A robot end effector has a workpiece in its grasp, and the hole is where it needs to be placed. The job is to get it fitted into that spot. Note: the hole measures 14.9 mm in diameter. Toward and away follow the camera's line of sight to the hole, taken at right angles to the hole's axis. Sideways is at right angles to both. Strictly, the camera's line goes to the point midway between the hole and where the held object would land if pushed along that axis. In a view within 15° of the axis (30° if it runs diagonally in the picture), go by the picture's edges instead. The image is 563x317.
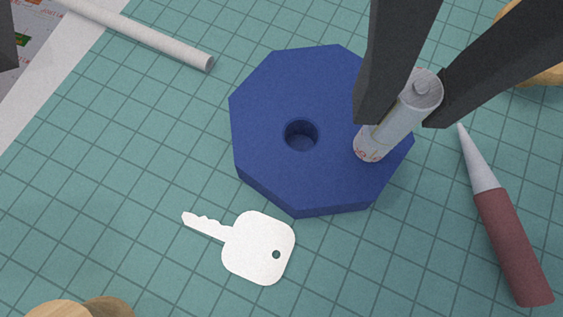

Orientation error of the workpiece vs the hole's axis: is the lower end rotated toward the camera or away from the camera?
Away

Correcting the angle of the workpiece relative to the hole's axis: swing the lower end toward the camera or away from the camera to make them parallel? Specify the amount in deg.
Toward, 2.7 degrees

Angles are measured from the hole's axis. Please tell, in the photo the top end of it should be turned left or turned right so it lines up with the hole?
left

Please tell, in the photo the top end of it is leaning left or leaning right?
right
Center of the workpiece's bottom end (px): (369, 146)
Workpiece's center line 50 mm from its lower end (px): (420, 87)
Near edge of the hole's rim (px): (295, 148)
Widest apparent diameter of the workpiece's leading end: 34 px
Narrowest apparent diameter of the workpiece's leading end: 31 px
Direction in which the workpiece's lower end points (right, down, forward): [-0.05, 0.30, 0.95]
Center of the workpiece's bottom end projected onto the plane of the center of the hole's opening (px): (368, 147)
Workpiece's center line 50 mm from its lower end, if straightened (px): (410, 77)
